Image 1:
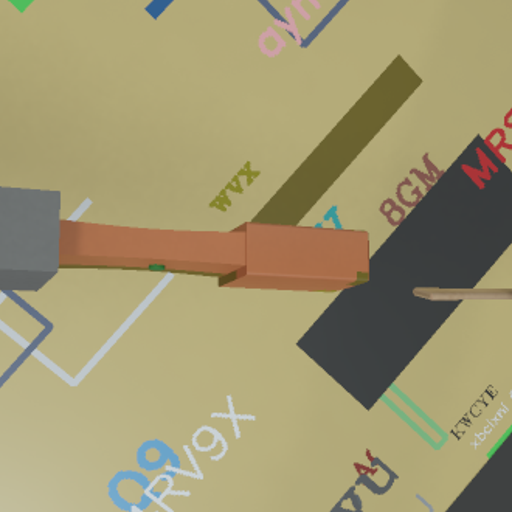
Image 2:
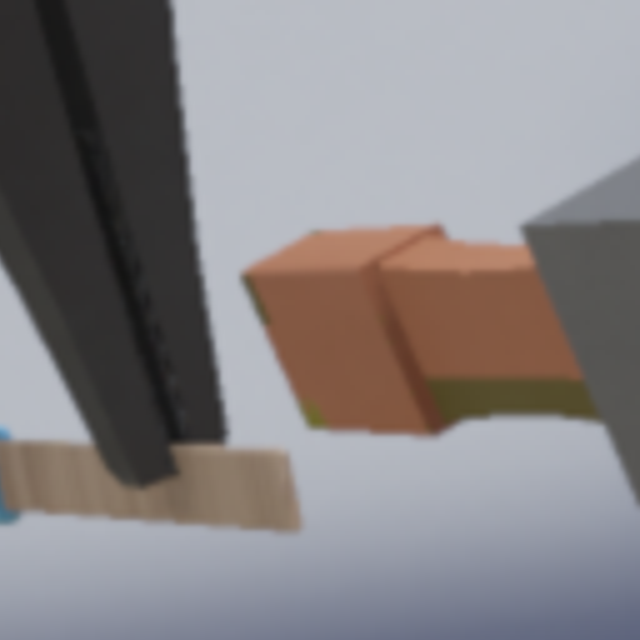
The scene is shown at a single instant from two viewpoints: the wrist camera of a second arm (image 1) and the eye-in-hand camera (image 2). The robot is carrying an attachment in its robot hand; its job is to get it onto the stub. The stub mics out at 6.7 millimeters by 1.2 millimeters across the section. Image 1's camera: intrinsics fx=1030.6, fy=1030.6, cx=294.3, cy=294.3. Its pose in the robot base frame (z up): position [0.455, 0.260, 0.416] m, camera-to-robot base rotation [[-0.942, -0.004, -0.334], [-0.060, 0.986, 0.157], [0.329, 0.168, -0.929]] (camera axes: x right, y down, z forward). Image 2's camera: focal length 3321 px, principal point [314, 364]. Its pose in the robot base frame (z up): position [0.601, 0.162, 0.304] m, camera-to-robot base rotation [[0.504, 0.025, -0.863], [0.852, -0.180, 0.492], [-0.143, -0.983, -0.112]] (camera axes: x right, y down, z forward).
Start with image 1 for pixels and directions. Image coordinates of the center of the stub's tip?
[421, 293]
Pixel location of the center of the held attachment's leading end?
[350, 262]
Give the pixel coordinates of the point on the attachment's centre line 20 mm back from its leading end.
[217, 254]
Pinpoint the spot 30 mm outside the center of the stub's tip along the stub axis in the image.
[247, 294]
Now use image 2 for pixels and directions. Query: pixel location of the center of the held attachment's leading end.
[312, 330]
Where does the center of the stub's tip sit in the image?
[291, 490]
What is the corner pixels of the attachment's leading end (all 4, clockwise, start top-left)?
[235, 272], [316, 228], [386, 386], [307, 432]
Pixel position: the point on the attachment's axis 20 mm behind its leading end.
[452, 330]
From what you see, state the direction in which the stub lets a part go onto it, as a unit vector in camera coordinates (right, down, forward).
[-0.50, 0.01, 0.87]
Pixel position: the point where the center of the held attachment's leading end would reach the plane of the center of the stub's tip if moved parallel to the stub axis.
[186, 334]
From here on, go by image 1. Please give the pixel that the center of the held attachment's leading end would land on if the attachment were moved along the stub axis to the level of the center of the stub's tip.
[467, 264]
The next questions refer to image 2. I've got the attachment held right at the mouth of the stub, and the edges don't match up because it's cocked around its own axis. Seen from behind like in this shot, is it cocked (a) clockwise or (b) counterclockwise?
b
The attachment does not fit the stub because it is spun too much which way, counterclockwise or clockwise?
counterclockwise
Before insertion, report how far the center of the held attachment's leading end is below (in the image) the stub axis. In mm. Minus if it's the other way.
-11.9
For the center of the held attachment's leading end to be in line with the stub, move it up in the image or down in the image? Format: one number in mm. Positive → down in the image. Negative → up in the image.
11.9
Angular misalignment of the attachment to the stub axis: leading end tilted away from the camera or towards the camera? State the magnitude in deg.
2° away
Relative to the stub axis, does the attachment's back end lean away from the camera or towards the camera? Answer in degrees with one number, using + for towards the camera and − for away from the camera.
2
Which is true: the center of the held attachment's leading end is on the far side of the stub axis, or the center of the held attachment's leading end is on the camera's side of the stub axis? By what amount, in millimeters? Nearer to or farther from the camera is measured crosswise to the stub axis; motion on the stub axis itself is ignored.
9.4 mm to the camera's side
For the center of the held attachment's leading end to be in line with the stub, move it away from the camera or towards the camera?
Away
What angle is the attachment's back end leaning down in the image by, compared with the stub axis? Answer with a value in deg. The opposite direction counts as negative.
1
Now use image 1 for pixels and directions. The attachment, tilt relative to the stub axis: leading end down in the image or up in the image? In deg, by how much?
3° down
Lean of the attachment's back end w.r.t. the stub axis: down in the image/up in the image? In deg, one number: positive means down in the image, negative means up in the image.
-3
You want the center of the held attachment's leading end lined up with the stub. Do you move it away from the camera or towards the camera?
Away
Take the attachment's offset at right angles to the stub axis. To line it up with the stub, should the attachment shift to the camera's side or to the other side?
the other side
